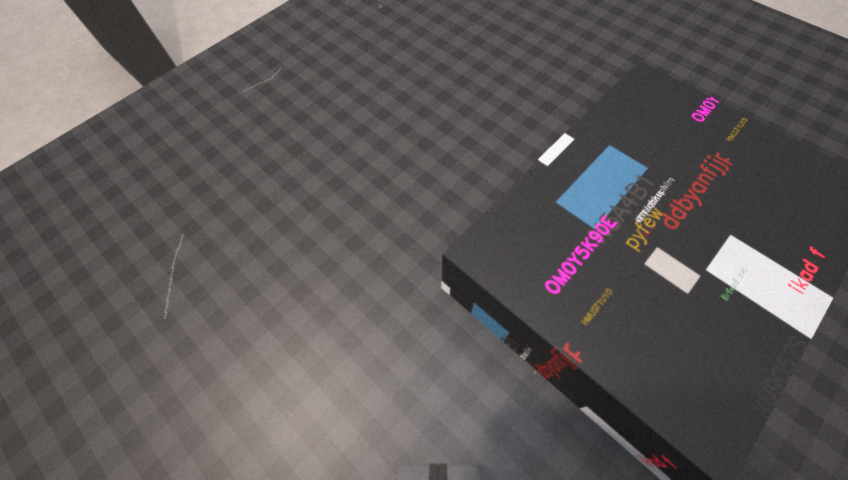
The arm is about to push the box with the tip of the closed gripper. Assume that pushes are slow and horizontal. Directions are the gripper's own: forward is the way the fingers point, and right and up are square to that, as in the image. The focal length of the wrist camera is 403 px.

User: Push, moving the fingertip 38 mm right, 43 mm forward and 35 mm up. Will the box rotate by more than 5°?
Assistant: Yes
